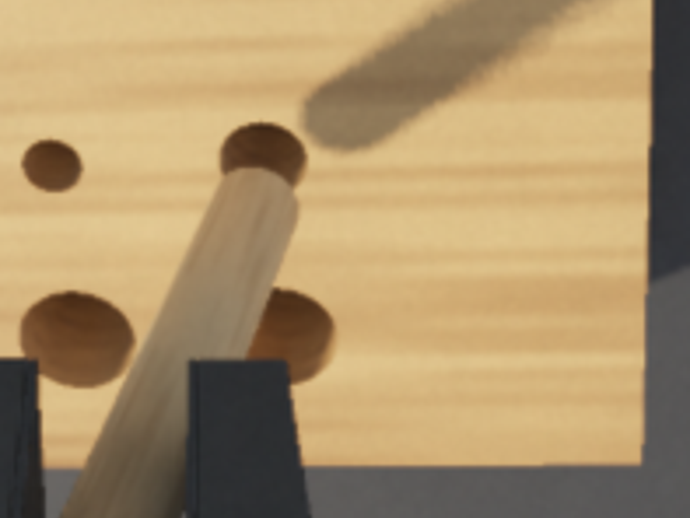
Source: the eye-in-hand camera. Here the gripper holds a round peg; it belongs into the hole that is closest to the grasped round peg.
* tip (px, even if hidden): [256, 205]
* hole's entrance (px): [263, 161]
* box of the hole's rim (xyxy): [218, 121, 308, 199]
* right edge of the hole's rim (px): [307, 168]
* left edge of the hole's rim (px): [218, 154]
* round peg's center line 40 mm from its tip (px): [144, 464]
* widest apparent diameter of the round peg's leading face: 81 px
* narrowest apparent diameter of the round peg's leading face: 69 px
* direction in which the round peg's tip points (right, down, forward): [0.22, -0.50, 0.84]
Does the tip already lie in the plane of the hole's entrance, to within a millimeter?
no
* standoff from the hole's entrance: 0.77 cm
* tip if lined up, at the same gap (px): [256, 205]
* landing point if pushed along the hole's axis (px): [263, 161]
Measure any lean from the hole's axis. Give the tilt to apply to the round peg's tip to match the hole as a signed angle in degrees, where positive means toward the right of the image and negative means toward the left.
-7°
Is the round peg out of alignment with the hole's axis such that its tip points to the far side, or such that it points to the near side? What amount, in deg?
far side, 2 deg
